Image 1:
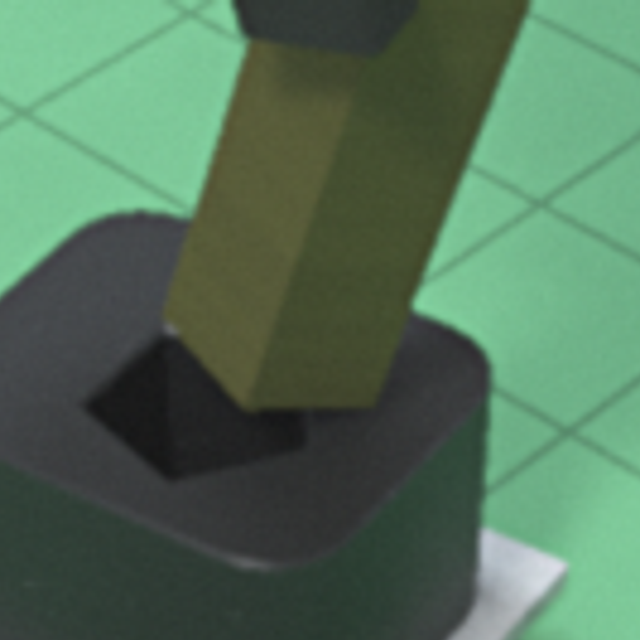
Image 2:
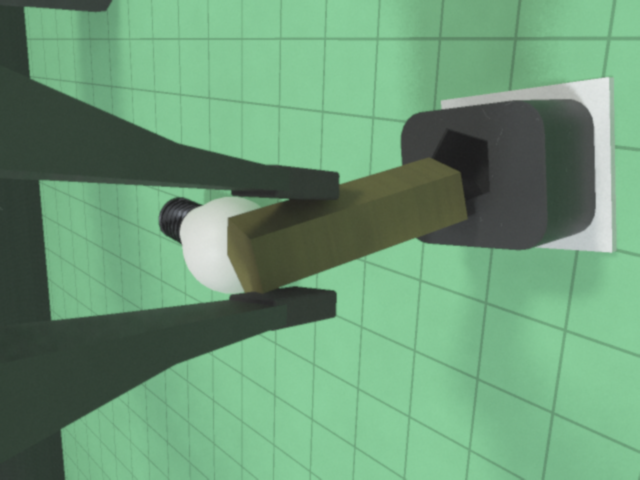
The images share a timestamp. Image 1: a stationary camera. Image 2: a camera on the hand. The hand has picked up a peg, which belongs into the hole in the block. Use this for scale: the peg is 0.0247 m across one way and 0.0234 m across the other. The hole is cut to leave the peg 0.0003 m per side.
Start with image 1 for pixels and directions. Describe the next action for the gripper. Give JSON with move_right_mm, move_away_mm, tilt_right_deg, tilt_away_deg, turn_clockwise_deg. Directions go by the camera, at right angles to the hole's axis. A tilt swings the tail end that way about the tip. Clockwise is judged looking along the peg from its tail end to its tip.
{"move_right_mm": -7.8, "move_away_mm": -4.4, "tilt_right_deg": -16, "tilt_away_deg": 0, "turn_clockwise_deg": -1}
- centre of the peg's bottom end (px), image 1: [277, 340]
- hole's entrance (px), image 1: [206, 400]
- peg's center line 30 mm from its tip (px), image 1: [361, 102]
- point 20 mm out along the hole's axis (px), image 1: [201, 242]
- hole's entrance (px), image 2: [459, 168]
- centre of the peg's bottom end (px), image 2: [442, 194]
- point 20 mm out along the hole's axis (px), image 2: [419, 173]
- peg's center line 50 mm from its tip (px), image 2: [311, 238]
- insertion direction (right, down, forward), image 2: [0.74, -0.16, 0.65]
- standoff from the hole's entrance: 4.3 mm
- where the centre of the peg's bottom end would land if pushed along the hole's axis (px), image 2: [450, 192]
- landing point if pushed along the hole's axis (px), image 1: [277, 373]
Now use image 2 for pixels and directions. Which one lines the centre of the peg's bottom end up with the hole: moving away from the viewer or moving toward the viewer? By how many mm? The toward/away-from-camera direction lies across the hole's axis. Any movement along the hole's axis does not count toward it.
toward, 4.9 mm
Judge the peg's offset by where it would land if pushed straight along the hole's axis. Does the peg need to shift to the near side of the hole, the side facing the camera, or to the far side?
near
